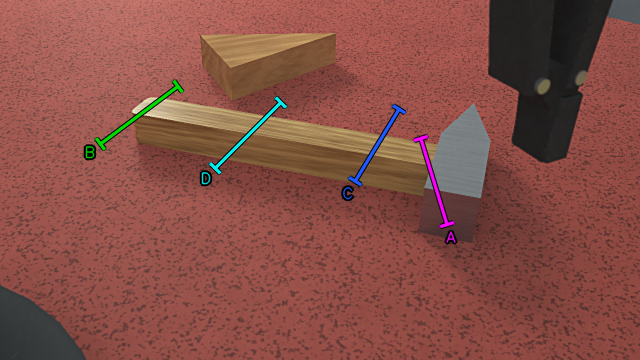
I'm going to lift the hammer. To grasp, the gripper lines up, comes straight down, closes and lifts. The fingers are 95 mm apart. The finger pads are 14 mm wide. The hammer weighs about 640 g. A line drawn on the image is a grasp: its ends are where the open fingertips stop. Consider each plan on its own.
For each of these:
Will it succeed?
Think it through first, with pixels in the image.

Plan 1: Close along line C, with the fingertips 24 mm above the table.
Open fingertips: [355, 181] and [399, 109]
Way in: clear.
Between the pads: nothing. They close 2 mm short of it.
Answer: No.

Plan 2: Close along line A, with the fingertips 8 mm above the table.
Open fingertips: [420, 138] and [447, 224]
Way in: a finger hits the hammer at [468, 193].
Answer: No.
